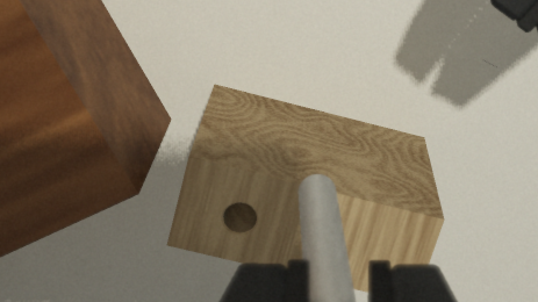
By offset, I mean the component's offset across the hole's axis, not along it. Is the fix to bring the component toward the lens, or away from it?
Away from the lens, 19.5 mm.
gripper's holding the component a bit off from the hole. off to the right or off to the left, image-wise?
to the right
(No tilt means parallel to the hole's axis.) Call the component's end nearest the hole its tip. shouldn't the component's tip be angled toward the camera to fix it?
yes
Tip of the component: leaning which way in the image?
Left
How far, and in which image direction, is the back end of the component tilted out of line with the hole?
3° to the right
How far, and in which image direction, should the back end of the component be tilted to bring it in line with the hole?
3° to the left
